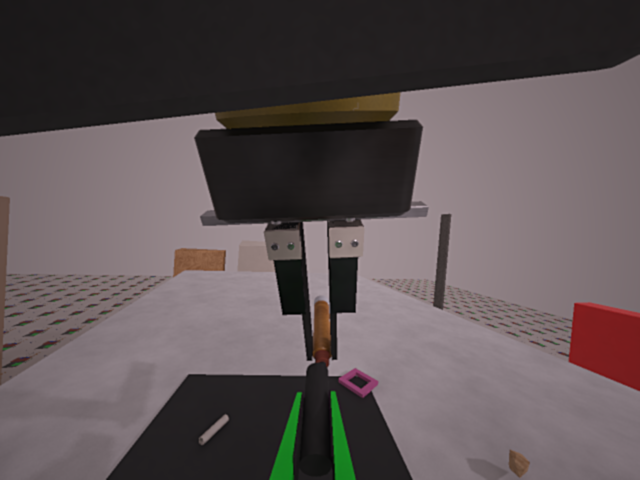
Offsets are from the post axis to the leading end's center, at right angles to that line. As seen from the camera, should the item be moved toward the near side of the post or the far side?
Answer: far

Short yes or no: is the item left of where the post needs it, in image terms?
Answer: Yes

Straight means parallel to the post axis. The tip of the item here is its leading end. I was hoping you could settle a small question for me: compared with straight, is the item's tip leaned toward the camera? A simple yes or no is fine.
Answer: No

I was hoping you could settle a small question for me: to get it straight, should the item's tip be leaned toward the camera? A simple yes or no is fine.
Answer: Yes

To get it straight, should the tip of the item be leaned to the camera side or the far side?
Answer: Lean it 5.4° to the camera side.
